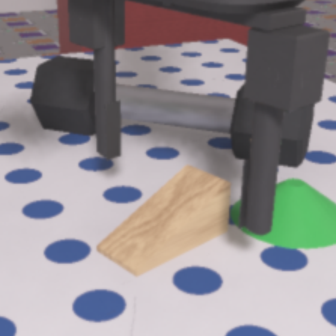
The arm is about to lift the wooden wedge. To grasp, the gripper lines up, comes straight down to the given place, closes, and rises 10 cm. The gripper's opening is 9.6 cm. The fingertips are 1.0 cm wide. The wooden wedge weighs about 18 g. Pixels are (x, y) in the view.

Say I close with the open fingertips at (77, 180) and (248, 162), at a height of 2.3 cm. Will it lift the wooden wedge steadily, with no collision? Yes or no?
No
